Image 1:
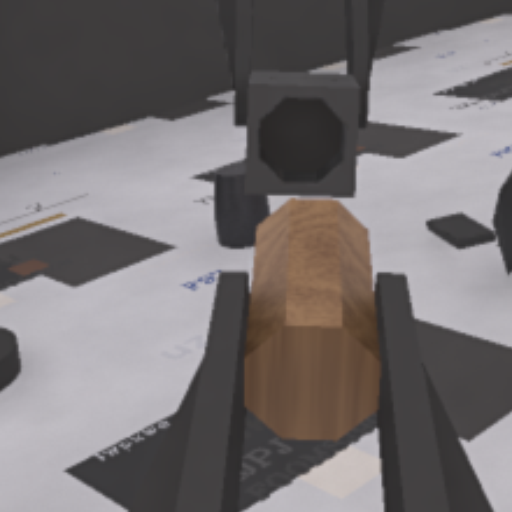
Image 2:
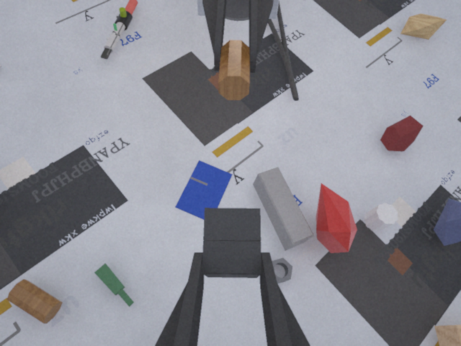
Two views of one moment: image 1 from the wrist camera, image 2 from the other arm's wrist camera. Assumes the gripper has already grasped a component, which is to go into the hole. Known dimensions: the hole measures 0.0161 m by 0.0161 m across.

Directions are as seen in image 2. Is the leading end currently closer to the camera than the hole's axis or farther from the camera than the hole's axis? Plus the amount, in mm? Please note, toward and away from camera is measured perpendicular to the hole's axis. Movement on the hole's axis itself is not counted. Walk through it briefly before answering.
Leading end at (233, 88), hole at (232, 214)
Gap along the axis ≈ 62.4 mm
Pushed straight in, it lands at (232, 216)
Its miss has a component of 2.1 px farther from the camera
Scale that way ≈ 0.56 px/mm
Offset = 2.1 / 0.56 = 3.8 mm
So: farther, 3.8 mm
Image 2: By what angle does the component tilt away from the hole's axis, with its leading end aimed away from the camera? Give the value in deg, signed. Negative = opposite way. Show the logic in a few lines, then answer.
Leading end at (233, 88)
20 mm back along its center line: (235, 62)
If it were straight, that would be at (234, 54)
The difference has a component of 7.0 px farther from the camera
At about 1.31 px/mm, that's 7.0 / 1.31 = 5.3 mm
Its back end leans asin(5.3 / 20) = 15° that way, so its leading end points closer to the camera
So: -15
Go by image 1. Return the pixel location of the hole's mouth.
(302, 141)
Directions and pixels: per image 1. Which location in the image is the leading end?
(311, 248)
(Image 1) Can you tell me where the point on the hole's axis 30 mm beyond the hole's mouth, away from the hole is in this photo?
(305, 172)
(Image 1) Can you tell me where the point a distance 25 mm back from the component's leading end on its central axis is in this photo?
(311, 364)
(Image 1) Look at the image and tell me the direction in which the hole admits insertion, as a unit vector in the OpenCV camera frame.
[-0.02, -0.06, 1.00]
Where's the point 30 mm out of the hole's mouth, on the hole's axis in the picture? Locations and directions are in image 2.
(233, 147)
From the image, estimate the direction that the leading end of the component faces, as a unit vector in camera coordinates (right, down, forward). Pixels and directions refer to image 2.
[-0.04, 0.81, -0.58]
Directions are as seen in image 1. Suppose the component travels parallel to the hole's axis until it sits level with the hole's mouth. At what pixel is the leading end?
(302, 160)
